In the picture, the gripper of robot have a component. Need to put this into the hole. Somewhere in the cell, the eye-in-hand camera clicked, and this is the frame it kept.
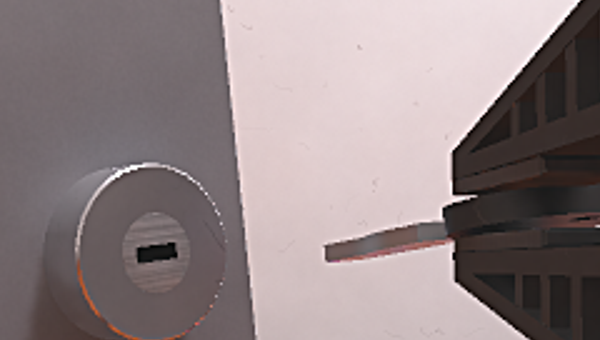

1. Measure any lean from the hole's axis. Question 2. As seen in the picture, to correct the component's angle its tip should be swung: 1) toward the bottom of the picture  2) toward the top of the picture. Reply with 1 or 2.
2
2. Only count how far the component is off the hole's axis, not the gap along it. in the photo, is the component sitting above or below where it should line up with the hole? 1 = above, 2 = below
2
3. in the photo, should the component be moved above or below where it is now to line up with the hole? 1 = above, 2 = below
1
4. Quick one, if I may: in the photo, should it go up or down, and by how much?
Up, 1.0 mm
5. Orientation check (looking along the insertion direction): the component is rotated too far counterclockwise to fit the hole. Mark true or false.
False
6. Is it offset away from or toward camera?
Away
